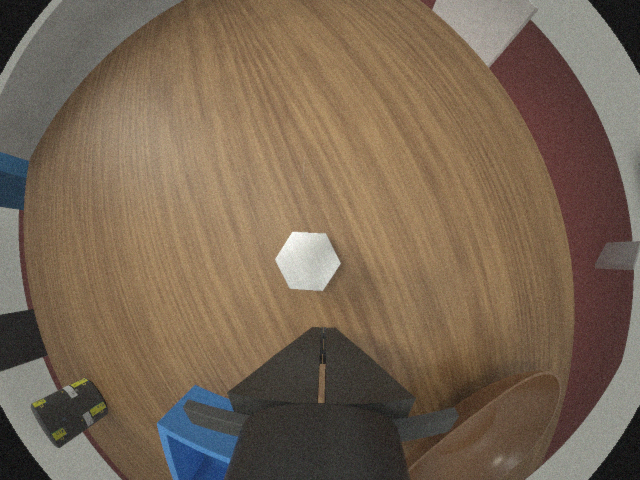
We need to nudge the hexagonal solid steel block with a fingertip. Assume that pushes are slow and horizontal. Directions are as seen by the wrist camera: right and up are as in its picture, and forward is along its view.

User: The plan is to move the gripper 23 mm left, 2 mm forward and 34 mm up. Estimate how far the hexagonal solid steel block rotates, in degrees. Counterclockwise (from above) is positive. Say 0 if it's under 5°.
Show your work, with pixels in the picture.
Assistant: The push goes from (323, 330) to (286, 277).
In the picture, it goes mostly up.
The center of mass is at (308, 260).
The push's line passes left of the center of mass.
Pushing up, left of the center of mass, turns it clockwise.
Answer: -18

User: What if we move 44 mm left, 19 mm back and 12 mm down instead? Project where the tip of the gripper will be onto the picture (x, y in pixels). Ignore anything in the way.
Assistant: (250, 357)

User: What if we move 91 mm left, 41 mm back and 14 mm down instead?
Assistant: (167, 363)

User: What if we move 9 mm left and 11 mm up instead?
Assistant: (309, 314)
